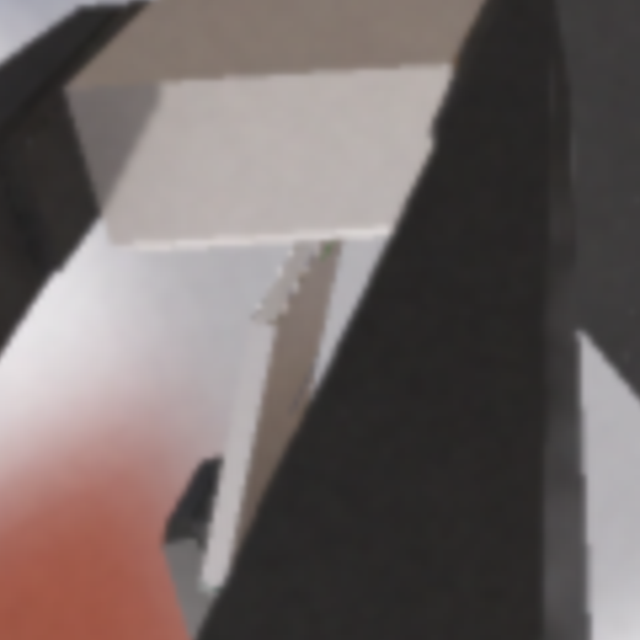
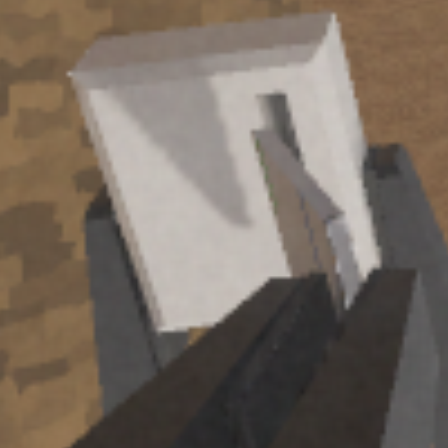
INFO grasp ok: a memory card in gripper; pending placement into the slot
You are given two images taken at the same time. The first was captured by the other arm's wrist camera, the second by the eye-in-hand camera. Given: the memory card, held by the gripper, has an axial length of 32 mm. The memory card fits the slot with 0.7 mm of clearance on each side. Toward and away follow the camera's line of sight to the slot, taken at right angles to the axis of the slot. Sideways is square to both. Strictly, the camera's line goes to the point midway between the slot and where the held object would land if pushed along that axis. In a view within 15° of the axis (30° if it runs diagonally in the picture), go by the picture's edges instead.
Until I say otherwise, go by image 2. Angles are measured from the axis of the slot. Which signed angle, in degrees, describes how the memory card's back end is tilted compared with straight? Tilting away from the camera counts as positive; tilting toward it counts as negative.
-10°
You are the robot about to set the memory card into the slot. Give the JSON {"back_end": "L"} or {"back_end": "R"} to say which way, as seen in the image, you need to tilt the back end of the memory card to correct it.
{"back_end": "L"}
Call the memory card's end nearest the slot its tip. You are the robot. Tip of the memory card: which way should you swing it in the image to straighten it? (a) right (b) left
a
